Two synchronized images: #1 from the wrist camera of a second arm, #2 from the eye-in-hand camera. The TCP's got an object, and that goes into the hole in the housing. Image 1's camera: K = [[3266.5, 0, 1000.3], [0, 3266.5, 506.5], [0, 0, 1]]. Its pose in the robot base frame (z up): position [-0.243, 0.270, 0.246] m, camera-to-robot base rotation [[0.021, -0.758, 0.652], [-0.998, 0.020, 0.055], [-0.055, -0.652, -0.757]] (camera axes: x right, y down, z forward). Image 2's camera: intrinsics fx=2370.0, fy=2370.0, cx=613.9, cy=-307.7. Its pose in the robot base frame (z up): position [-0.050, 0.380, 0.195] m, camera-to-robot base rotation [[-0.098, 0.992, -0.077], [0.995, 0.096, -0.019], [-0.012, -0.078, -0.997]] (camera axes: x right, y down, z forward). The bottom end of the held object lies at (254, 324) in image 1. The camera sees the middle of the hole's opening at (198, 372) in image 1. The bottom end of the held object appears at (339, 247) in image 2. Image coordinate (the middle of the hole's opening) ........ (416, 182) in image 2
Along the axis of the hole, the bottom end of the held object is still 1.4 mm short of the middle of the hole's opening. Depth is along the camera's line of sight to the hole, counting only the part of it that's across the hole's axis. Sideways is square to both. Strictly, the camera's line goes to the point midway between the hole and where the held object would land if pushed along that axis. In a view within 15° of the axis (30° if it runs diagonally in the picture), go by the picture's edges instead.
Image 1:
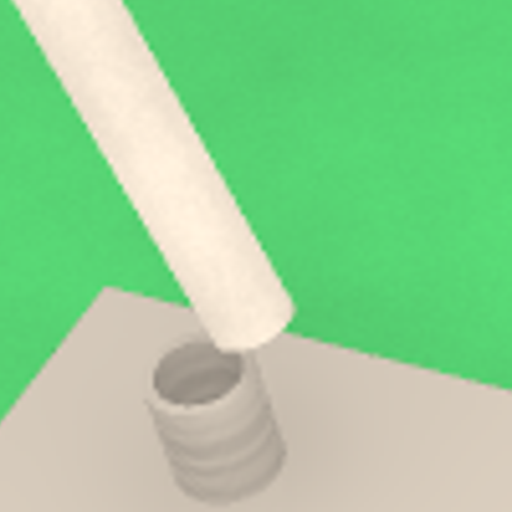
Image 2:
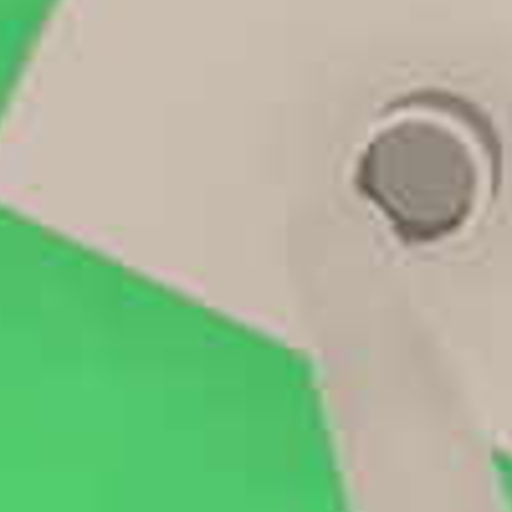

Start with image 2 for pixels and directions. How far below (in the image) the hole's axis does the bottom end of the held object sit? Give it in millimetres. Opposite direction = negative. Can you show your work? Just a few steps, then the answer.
Tip at (339, 247), hole at (416, 182)
Gap along the axis ≈ 1.4 mm
Pushed straight in, it lands at (342, 245)
Its miss has a component of 62.2 px toward the bottom of the picture
Scale that way ≈ 13.72 px/mm
Offset = 62.2 / 13.72 = 4.5 mm
=> 4.5
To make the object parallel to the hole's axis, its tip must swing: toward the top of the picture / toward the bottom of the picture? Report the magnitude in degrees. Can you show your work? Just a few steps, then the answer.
Tip at (339, 247)
30 mm back along its center line: (396, 411)
If it were straight, that would be at (276, 324)
The difference has a component of 90.8 px toward the bottom of the picture
At about 16.76 px/mm, that's 90.8 / 16.76 = 5.4 mm
Its back end leans asin(5.4 / 30) = 10° that way, so its tip points toward the top of the picture
=> Down, 10°
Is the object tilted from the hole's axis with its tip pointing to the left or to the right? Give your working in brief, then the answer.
Tip at (339, 247)
30 mm back along its center line: (396, 411)
If it were straight, that would be at (276, 324)
The difference has a component of 117.6 px to the right
At about 16.42 px/mm, that's 117.6 / 16.42 = 7.2 mm
Its back end leans asin(7.2 / 30) = 14° that way, so its tip points to the left
=> Left
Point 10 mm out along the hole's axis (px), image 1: (173, 301)
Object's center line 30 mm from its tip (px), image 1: (111, 75)
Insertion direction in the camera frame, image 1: [0.05, 0.65, 0.76]
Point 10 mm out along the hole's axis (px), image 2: (402, 201)
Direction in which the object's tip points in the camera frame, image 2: [-0.23, -0.11, 0.97]
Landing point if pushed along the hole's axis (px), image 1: (257, 334)
